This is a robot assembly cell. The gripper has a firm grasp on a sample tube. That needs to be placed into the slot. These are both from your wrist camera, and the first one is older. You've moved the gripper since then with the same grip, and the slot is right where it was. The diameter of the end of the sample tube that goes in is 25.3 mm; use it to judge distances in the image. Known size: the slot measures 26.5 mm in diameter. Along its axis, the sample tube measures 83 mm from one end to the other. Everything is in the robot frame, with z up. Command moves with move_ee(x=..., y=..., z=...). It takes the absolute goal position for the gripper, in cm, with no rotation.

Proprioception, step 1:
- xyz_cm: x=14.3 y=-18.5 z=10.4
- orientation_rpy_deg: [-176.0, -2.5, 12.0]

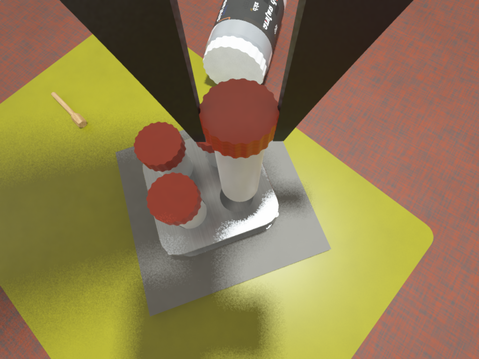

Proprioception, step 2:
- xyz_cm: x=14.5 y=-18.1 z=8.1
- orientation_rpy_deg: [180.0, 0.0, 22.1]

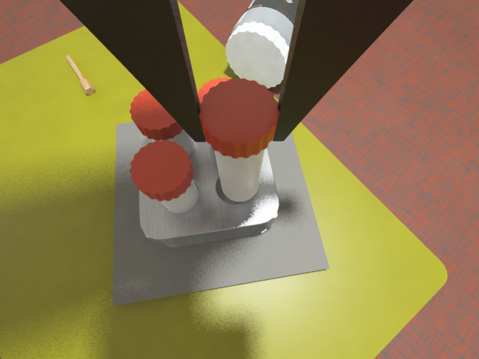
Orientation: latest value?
[180.0, 0.0, 22.1]
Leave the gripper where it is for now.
move_ee(x=14.5, y=-18.1, z=8.1)
